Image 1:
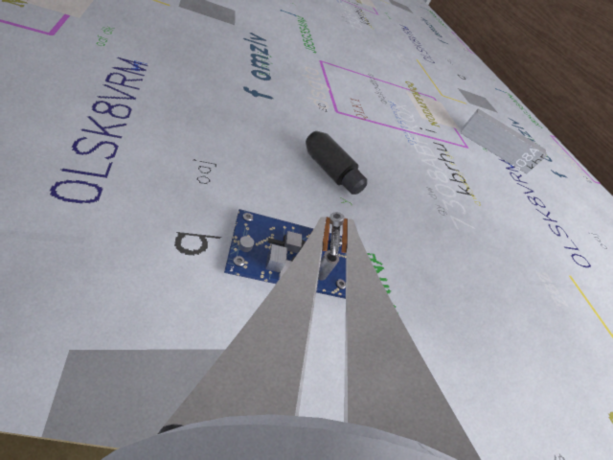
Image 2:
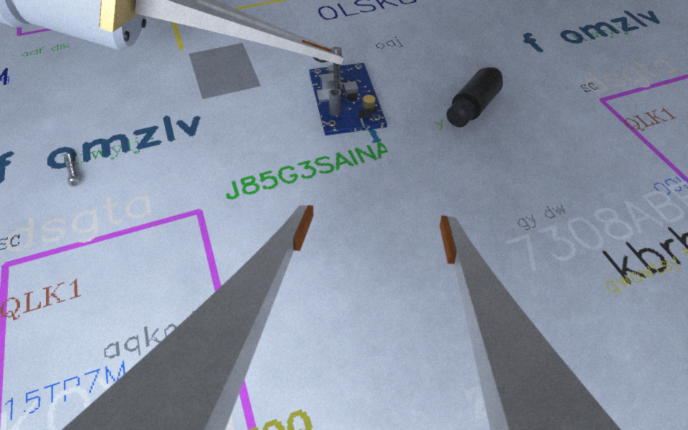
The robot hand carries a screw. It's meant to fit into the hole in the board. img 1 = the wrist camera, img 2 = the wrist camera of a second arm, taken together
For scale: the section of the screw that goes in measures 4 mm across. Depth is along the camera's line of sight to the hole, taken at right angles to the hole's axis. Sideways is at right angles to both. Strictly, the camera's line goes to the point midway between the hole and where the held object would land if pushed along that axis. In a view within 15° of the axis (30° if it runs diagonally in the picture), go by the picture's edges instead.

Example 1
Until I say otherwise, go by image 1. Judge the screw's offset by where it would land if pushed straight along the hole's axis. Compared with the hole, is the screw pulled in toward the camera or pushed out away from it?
Pushed out
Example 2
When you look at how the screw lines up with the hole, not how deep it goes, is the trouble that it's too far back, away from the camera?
Yes
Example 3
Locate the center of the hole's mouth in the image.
(331, 257)
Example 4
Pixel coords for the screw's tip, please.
(334, 252)
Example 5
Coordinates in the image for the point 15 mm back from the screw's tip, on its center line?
(335, 230)
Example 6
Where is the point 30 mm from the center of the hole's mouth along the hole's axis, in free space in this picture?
(360, 217)
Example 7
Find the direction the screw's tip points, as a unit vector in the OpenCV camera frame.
[0.00, 0.71, 0.71]
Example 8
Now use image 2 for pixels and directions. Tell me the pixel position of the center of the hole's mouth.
(334, 92)
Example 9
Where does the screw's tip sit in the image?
(336, 88)
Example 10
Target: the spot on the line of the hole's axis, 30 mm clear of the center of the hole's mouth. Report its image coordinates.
(334, 48)
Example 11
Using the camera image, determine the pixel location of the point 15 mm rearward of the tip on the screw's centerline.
(336, 63)
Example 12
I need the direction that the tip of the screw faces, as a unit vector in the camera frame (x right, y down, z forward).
[0.01, 0.83, 0.55]
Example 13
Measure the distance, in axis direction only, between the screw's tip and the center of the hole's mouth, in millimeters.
3
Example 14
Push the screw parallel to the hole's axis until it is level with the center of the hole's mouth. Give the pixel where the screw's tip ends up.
(336, 92)
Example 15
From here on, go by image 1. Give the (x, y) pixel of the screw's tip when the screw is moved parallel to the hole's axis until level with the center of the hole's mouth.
(332, 255)
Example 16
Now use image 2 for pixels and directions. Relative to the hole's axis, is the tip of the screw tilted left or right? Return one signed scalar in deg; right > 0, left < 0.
+1
